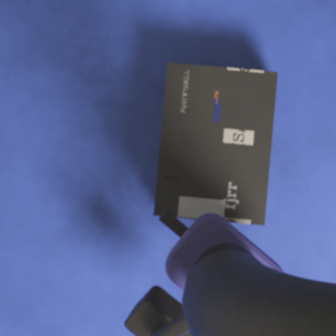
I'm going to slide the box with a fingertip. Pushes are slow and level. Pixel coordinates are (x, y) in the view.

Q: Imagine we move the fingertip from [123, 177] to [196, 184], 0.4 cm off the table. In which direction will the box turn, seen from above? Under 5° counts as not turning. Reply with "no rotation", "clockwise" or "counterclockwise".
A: counterclockwise
